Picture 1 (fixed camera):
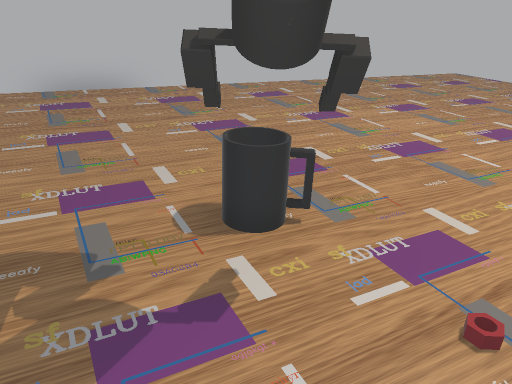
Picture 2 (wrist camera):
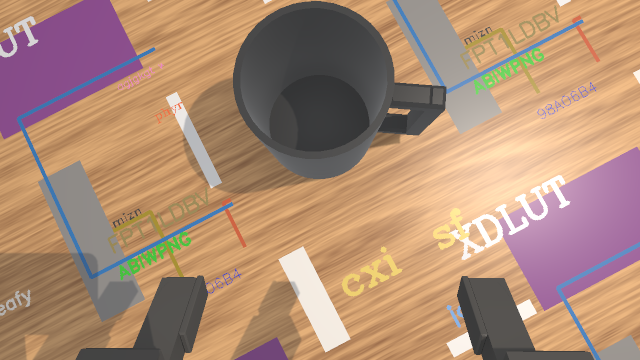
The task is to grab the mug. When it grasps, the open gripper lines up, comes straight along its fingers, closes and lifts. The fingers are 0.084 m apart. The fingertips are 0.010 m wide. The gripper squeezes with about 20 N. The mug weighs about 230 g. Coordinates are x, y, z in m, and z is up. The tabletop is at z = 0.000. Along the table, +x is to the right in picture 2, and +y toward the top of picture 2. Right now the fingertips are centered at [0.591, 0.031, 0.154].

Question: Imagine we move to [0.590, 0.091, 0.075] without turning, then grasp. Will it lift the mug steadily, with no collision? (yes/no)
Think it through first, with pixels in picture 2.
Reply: Open fingertips: [250, 145] and [409, 144]
Their height above the table: 0.075 m
Way in: clear.
The fingers overlap it by 0.022 m from their tips.
They meet a corner or a slope.
That's too steep for friction to hold.
Answer: no
